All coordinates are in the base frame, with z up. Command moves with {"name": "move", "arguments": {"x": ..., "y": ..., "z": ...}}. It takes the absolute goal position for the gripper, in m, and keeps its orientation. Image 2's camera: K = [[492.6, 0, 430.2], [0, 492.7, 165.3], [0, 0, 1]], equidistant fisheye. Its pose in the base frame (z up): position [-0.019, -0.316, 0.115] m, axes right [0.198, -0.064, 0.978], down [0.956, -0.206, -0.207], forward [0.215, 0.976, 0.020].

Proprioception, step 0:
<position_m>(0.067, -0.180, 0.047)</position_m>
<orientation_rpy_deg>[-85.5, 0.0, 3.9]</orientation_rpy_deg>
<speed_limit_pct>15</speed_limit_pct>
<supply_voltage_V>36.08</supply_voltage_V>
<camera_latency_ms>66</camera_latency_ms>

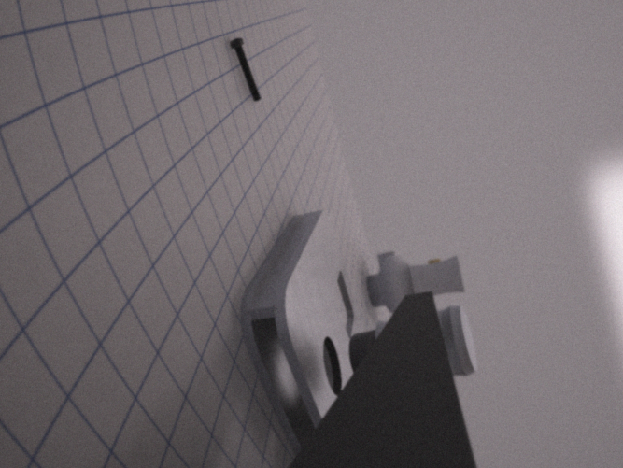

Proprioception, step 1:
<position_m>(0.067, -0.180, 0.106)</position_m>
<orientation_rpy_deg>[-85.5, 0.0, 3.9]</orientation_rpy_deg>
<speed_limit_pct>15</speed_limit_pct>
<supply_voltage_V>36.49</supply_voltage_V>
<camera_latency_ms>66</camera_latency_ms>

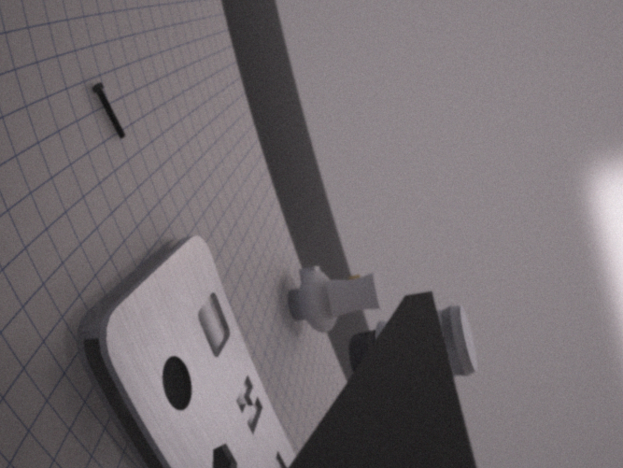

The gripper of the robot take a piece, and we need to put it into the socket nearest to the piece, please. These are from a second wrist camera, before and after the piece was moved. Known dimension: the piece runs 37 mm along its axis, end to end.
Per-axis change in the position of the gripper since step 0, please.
(0.000, 0.000, 0.059)

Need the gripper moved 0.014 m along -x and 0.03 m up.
{"name": "move", "arguments": {"x": 0.053, "y": -0.180, "z": 0.136}}
